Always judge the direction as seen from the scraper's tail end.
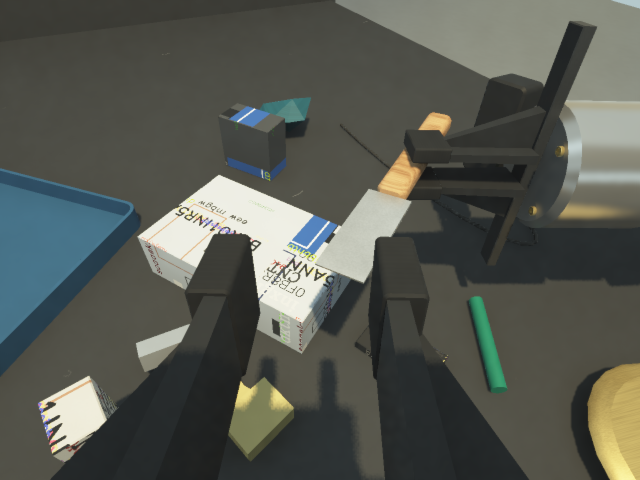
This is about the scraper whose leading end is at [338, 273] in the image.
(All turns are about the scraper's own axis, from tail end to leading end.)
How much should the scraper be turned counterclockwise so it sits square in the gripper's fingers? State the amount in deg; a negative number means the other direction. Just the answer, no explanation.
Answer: 0

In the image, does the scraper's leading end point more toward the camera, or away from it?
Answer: toward

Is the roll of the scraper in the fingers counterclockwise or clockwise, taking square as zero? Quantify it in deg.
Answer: 0 degrees
